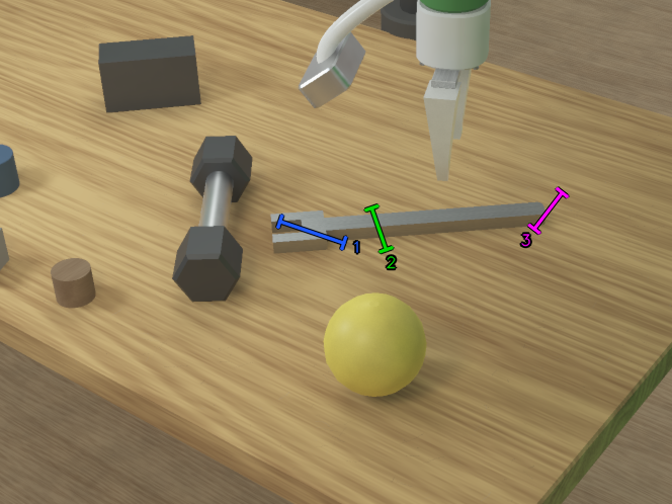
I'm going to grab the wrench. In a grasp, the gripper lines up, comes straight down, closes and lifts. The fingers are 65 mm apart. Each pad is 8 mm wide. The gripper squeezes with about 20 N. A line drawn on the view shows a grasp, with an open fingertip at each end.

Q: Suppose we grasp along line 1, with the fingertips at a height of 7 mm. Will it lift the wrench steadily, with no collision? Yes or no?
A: No
